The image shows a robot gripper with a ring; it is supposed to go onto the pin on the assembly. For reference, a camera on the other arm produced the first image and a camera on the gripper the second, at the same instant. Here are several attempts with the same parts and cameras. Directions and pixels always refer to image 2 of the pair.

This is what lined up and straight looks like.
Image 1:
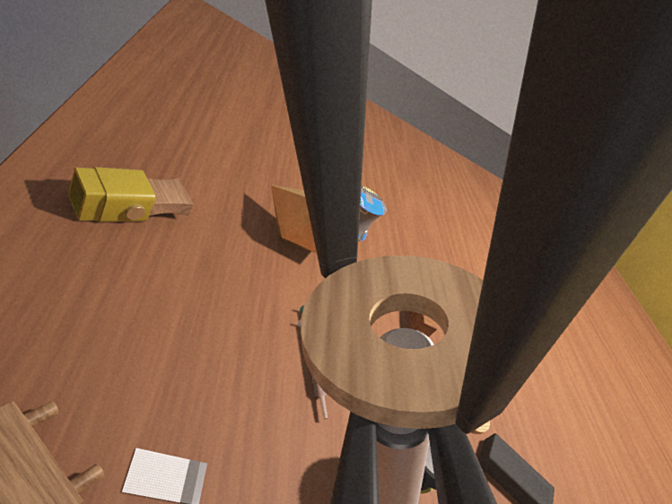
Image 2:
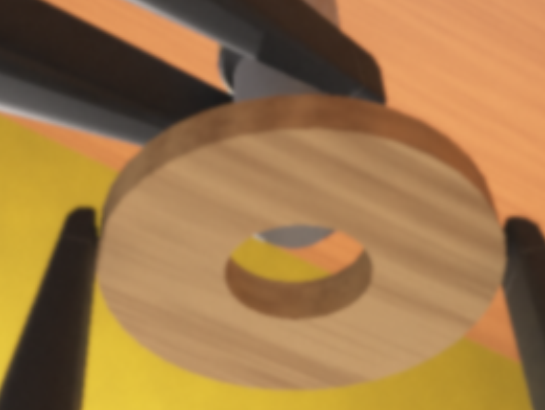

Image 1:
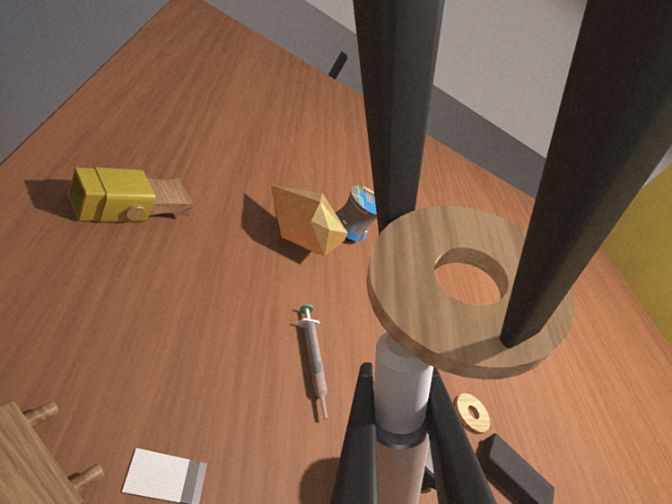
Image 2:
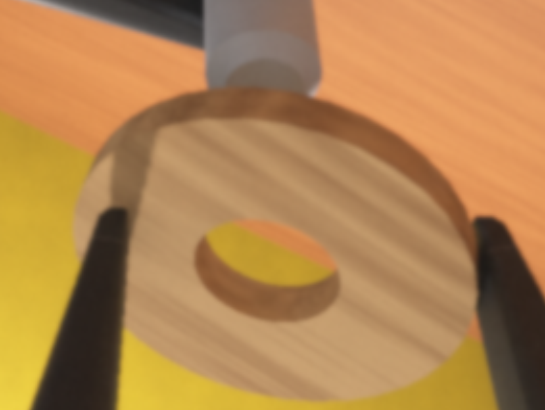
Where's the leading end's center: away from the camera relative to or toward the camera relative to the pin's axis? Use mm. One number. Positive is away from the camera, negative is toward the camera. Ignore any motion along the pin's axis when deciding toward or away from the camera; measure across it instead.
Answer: 14.2

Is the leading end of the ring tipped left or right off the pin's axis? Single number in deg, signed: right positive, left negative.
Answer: 12

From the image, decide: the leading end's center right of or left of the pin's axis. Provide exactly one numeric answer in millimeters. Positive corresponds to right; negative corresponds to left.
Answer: 0.0

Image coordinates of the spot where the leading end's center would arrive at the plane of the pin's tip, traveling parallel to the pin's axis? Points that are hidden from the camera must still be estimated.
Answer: x=271, y=196

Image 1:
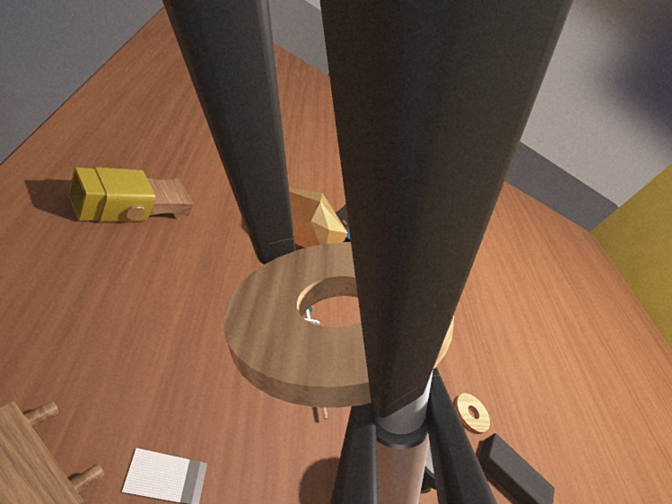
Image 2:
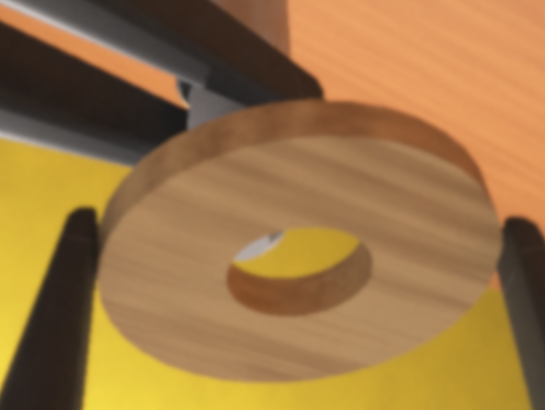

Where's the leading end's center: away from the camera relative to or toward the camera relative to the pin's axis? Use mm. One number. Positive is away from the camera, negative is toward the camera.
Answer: -10.2

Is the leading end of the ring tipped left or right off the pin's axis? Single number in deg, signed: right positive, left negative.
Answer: -6

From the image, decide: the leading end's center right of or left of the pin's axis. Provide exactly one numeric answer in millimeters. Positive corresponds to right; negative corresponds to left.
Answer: 5.7

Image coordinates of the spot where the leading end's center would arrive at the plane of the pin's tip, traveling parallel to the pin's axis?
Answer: x=289, y=177

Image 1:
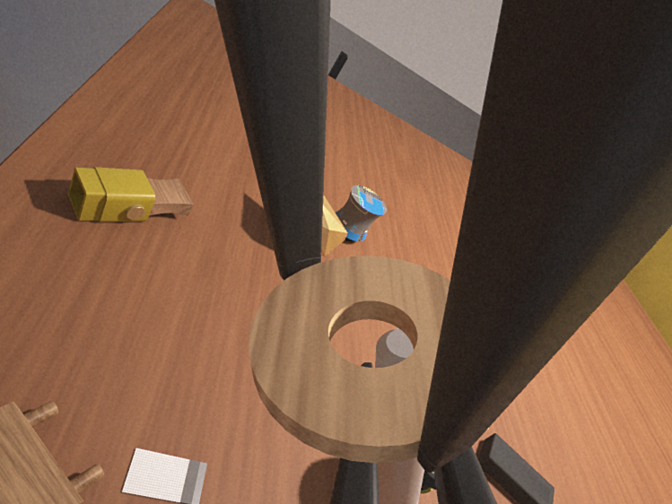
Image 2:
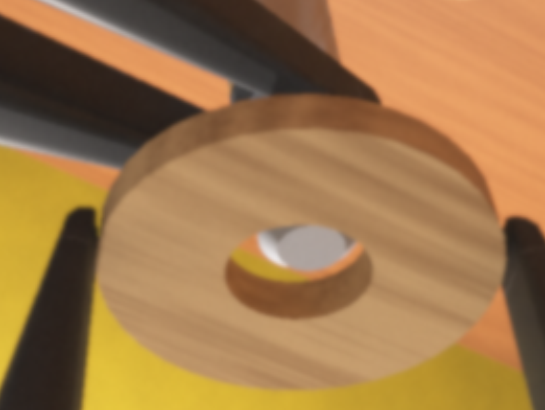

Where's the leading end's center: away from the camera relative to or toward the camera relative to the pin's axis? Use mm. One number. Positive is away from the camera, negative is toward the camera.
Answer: -10.1

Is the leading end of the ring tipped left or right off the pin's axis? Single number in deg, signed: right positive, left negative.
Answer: 3

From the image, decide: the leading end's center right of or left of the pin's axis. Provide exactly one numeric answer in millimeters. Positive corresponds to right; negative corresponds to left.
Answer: -1.4

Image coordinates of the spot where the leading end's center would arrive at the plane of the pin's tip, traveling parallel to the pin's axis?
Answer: x=288, y=184

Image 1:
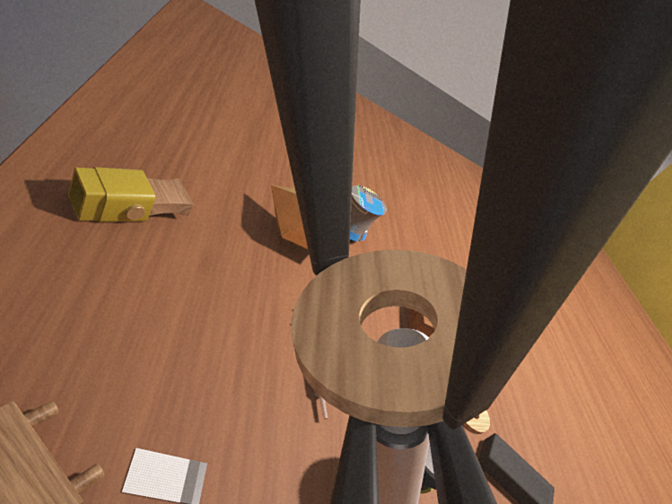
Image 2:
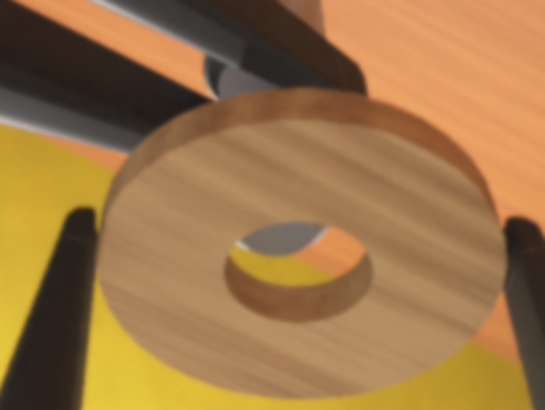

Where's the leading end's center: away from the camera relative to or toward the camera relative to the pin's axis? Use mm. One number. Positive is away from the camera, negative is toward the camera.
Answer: -0.7

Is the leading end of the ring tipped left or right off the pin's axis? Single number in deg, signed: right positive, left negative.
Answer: 1

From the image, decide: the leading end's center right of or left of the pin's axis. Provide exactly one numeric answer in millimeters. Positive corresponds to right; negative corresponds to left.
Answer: 1.8

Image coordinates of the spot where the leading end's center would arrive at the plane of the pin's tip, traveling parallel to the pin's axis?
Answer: x=295, y=227

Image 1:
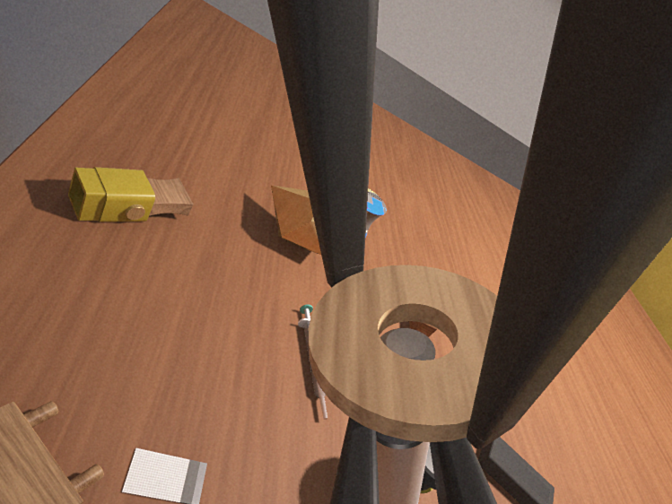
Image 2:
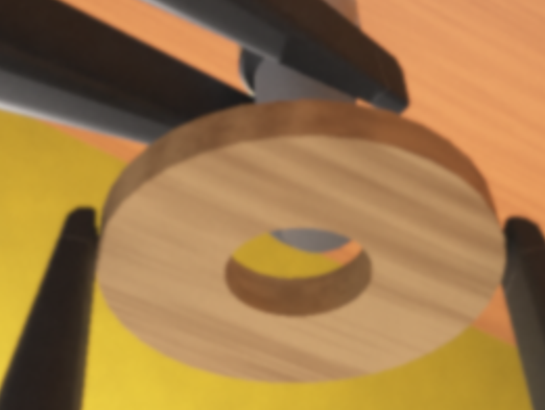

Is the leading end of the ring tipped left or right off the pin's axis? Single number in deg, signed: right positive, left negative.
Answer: 0

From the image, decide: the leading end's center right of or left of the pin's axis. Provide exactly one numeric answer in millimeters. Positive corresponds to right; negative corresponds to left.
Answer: -2.3

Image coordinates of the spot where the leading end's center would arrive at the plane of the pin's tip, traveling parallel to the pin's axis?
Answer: x=294, y=229
